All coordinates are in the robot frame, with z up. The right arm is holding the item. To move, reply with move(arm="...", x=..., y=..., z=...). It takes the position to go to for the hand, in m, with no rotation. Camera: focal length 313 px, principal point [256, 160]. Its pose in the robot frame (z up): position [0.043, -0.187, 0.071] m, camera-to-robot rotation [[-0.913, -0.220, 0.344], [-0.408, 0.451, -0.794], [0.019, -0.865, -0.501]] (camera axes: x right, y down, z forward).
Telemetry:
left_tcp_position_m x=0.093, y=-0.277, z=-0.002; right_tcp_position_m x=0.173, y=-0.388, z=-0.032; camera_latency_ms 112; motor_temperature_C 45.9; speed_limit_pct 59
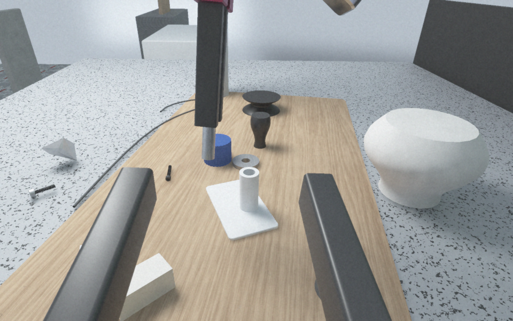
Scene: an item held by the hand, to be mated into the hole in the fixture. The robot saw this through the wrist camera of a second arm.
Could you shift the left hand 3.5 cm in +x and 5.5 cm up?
move(arm="left", x=0.128, y=-0.277, z=0.053)
